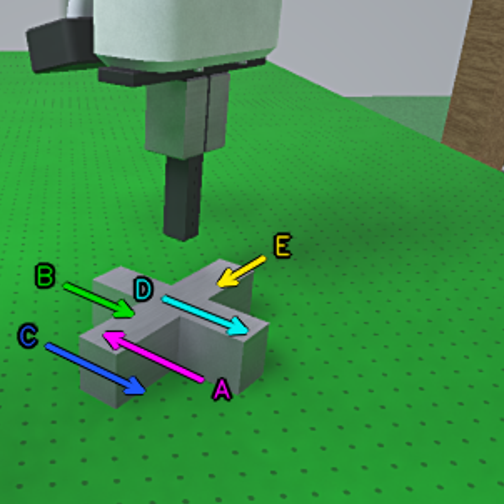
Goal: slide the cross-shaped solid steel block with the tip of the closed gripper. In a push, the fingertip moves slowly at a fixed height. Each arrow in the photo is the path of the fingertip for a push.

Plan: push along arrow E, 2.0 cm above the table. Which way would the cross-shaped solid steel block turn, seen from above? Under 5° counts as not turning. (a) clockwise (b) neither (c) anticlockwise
b
